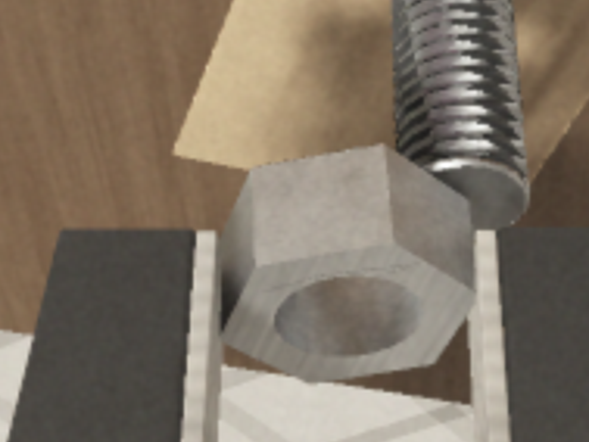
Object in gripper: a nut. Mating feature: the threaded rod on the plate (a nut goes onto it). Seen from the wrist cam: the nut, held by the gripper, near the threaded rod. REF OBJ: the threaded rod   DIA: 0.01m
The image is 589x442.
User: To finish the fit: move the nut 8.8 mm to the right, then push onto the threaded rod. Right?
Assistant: No. Swing the nut's rear end 4 deg to the left, pivoting on its leading end. Then make that move, and guide it straight on.
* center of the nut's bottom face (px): (341, 218)
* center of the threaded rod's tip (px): (463, 203)
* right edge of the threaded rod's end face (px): (529, 202)
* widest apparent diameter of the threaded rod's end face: 132 px
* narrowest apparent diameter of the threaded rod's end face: 78 px
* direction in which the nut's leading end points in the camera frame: [-0.09, -0.78, 0.62]
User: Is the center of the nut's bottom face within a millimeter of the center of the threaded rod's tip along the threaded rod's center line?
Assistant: yes
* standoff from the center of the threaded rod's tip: 0.7 mm
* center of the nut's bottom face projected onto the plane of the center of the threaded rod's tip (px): (341, 210)
